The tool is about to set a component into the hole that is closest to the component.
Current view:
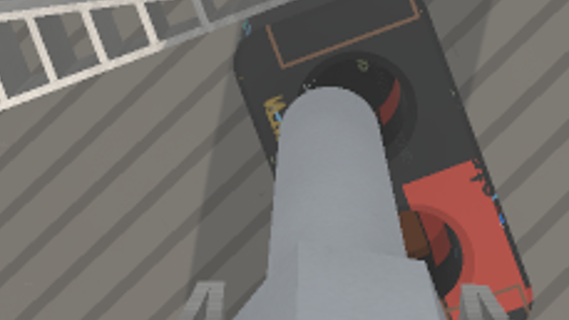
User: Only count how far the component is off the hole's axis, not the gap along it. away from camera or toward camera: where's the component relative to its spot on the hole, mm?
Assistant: away from camera, 3.0 mm
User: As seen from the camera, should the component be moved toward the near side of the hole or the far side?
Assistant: near
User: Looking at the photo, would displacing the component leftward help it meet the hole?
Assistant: No
